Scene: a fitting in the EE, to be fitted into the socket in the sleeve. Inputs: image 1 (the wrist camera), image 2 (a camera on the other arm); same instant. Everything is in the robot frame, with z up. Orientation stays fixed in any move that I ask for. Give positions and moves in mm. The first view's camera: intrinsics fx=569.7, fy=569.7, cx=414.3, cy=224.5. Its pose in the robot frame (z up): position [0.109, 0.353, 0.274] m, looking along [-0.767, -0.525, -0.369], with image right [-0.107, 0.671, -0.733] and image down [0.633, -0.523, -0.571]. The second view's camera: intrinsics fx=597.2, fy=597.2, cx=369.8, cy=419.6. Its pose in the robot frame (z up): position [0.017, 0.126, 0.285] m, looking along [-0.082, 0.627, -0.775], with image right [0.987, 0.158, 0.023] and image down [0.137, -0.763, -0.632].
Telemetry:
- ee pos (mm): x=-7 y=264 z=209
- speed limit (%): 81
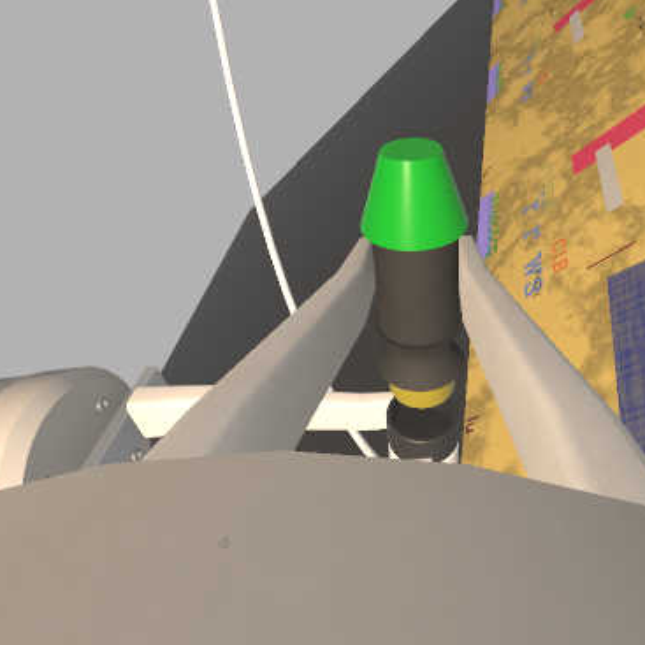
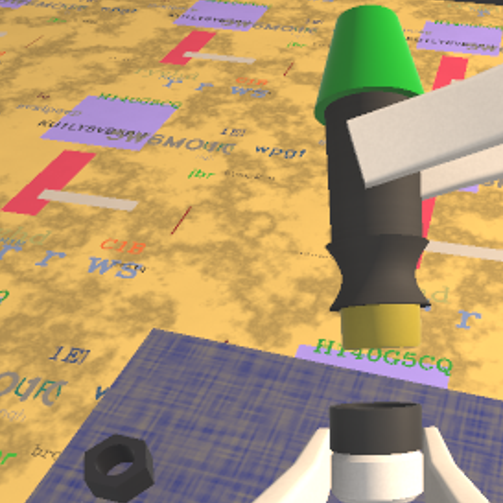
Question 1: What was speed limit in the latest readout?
81%

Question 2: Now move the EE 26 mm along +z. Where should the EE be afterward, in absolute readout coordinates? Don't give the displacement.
x=-7 y=264 z=235
